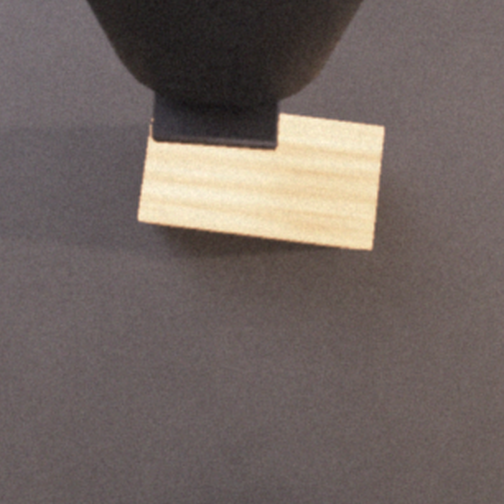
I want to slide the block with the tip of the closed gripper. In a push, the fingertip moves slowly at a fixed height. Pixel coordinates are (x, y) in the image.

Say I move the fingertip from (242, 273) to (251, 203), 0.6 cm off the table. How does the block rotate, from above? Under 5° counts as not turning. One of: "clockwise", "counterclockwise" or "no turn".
no turn
